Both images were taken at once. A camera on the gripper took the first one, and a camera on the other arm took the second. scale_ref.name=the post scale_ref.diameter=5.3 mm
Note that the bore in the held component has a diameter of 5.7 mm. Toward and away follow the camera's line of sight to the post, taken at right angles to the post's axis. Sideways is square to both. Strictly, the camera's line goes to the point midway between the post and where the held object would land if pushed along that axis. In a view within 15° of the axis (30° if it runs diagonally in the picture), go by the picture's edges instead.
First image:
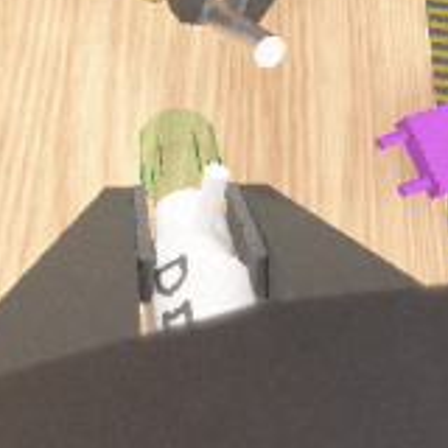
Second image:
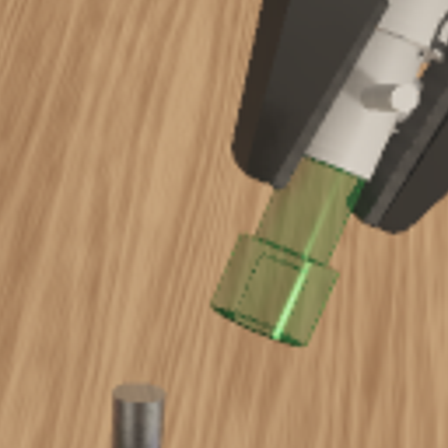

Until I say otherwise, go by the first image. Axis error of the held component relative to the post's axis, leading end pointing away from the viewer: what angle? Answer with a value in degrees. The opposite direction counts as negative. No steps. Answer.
15
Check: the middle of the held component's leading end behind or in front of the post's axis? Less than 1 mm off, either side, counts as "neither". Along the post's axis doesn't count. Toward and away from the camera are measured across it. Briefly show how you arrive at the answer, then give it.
The first image: leading end at (176, 141), post at (269, 51)
The second image: leading end at (257, 326), post at (138, 392)
Let g be the gap along the axis, d the offset away from the first image's camera, and s the offset downward in the first image
s ≈ 19.5 mm
In the first image it looks -4.0 mm out along the axis: 0.64 g + 0.76 d - 0.09 s = -4.0
In the second image it looks 7.9 mm out along the axis: 0.92 g + 0.17 d + 0.34 s = 7.9
Solving: g = 2.3 mm, d = -4.9 mm
Answer: In front
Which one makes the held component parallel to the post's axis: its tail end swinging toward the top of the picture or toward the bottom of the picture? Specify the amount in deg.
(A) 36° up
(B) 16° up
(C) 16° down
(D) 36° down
B
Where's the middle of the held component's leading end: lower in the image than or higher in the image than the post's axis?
Lower
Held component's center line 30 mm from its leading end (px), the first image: (197, 278)
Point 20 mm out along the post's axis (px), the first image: (351, 106)
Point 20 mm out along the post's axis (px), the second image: (145, 192)
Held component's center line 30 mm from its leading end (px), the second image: (369, 70)
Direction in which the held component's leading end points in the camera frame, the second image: [-0.36, 0.92, 0.17]
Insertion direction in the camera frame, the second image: [-0.01, 0.96, 0.29]
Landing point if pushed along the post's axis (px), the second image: (255, 345)
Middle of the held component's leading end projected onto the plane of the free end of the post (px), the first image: (170, 134)
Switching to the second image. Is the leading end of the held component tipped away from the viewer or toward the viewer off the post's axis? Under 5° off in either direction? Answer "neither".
Toward
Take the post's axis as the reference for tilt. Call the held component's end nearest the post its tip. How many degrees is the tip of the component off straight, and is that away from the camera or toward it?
10°, toward the camera
